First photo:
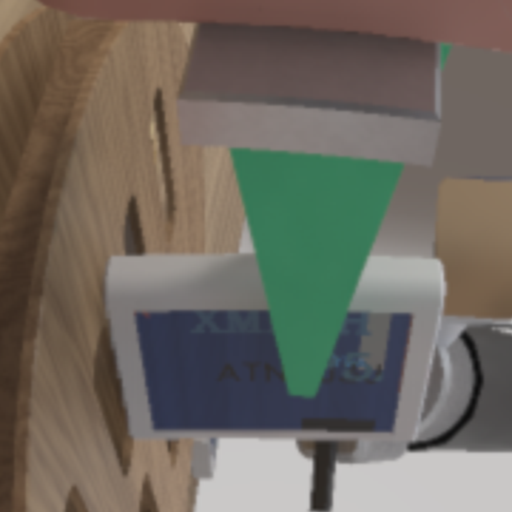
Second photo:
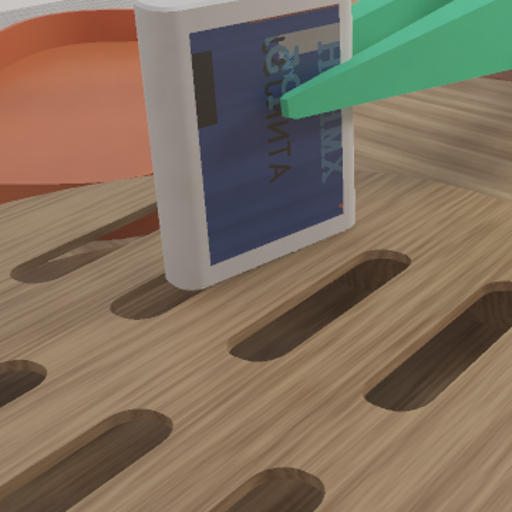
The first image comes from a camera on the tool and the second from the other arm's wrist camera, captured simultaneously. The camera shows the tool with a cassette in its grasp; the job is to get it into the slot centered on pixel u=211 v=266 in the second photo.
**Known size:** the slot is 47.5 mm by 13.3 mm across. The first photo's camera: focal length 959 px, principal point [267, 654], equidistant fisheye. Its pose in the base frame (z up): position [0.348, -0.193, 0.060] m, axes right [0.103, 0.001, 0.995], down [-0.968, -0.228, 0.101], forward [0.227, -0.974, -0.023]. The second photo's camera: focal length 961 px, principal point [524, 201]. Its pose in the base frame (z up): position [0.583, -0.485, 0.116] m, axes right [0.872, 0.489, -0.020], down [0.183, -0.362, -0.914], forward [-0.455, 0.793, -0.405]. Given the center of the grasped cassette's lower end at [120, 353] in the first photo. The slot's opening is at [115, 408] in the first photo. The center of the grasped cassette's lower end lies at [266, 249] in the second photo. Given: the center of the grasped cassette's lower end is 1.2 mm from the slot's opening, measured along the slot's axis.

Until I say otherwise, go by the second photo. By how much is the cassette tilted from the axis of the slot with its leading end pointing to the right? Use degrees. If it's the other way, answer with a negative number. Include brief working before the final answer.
Leading end at [266, 249]
50 mm back along its center line: [252, 26]
If it were straight, that would be at [233, 23]
The difference has a component of 17.1 px to the right
At about 5.26 px/mm, that's 17.1 / 5.26 = 3.3 mm
Its rear end leans asin(3.3 / 50) = 4° that way, so its leading end points to the left
Final answer: -4
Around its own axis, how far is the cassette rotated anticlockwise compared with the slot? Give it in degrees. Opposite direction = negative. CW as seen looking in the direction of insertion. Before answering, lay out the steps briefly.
Across its leading end, its midline runs from [175, 285] to [345, 217]
Matched to the slot, that would run from [189, 293] to [331, 212]
So it's rolled about 11° clockwise
Final answer: -11
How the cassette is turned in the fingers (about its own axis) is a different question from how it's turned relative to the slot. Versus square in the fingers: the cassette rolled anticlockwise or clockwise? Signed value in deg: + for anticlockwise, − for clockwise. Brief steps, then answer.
Across its leading end, its midline runs from [175, 285] to [345, 217]
Square in the fingers, that would run from [189, 293] to [331, 212]
So it's rolled about 11° clockwise
Final answer: -11
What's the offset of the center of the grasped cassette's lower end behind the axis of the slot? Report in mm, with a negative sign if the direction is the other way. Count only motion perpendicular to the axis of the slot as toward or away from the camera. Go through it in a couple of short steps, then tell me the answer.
The second photo: leading end at [266, 249], slot at [211, 266]
The first photo: leading end at [120, 353], slot at [115, 408]
Let g be the gap along the axis, d the offset away from the second photo's camera, and s the offset to the right in the second photo
s ≈ 11.8 mm
In the second photo it looks 1.5 mm out along the axis: 0.9 g + 0.44 d - 0.01 s = 1.5
In the first photo it looks 0.0 mm out along the axis: 0.98 g - 0.19 d - 0.07 s = 0.0
Solving: g = 1.1 mm, d = 1.4 mm
Final answer: 1.4
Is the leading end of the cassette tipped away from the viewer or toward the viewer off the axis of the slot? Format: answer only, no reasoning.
Away
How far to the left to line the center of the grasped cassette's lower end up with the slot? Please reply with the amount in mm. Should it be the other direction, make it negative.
11.8
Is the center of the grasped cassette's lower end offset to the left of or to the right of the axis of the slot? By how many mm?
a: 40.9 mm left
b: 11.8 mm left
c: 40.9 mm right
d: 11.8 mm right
d
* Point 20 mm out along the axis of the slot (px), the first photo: [216, 415]
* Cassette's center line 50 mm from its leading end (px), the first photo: [384, 354]
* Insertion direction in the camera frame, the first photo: [-0.99, -0.10, 0.02]
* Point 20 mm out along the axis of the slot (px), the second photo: [196, 180]
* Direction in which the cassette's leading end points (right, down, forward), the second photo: [-0.06, 0.89, 0.44]
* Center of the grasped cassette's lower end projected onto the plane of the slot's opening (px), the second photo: [267, 254]
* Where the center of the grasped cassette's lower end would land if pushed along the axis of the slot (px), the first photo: [114, 353]
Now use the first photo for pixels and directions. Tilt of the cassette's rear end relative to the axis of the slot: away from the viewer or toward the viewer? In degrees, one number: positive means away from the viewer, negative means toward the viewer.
2
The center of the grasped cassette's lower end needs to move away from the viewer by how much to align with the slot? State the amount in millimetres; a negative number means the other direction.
5.3
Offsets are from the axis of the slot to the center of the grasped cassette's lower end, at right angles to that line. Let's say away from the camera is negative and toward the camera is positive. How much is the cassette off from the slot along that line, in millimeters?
+5.3 mm
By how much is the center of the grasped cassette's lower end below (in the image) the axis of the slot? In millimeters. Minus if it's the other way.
-10.6
